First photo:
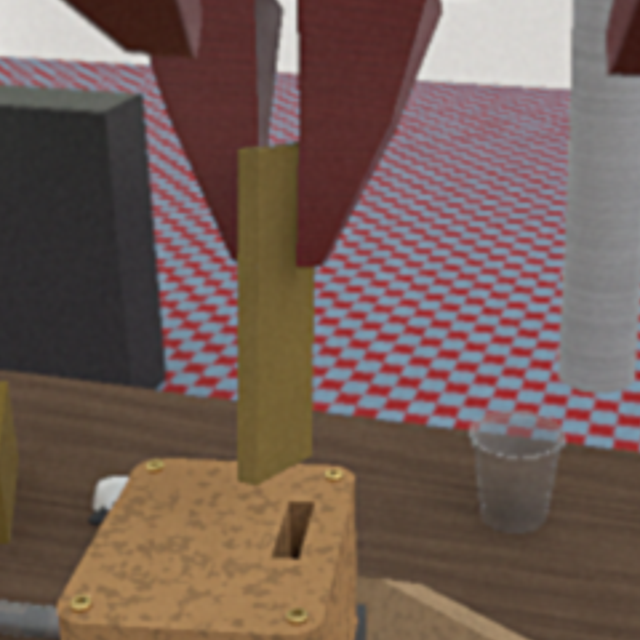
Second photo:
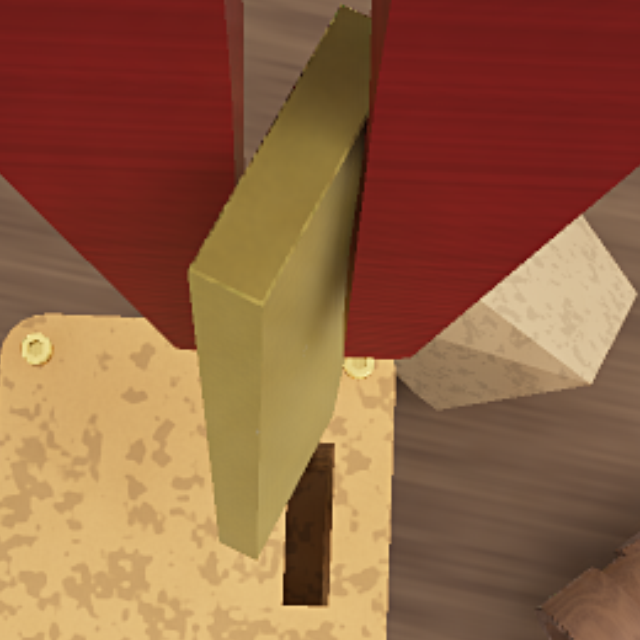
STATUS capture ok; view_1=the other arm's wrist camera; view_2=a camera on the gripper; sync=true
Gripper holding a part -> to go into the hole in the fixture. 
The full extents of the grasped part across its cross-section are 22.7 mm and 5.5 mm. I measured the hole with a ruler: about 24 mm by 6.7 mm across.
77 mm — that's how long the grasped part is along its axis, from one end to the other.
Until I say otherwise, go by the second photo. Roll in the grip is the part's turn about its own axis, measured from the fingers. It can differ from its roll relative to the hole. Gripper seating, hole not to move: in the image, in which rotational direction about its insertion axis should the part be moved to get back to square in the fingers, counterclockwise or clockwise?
Counterclockwise
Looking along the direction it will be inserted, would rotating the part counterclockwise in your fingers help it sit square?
Yes
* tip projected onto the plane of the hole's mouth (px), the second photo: (277, 490)
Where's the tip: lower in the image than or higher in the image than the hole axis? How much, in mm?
higher, 5 mm
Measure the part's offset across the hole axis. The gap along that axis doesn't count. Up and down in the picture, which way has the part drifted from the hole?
Up
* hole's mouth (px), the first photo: (293, 529)
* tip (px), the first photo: (275, 468)
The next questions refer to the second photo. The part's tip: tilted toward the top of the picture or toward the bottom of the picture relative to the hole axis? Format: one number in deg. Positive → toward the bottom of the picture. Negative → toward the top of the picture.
+9
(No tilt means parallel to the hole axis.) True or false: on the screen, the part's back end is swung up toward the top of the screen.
True
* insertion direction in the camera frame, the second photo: [-0.01, 0.05, 1.00]
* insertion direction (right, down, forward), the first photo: [0.00, 0.93, 0.38]
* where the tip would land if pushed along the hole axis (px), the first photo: (277, 517)
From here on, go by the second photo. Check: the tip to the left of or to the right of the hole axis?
left
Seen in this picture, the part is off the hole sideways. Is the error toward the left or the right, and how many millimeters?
Toward the left, 5 mm
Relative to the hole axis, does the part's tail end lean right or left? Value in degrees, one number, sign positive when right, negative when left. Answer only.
+2
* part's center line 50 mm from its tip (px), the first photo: (278, 263)
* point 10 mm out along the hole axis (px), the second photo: (310, 517)
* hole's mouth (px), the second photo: (308, 523)
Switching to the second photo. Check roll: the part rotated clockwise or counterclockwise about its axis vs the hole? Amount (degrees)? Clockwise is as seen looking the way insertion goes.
clockwise, 25°
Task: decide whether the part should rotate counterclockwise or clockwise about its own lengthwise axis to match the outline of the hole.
counterclockwise
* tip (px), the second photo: (277, 478)
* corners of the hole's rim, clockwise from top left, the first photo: (288, 500), (315, 502), (299, 559), (270, 558)
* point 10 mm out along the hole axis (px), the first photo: (292, 493)
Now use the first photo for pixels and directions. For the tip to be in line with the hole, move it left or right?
right
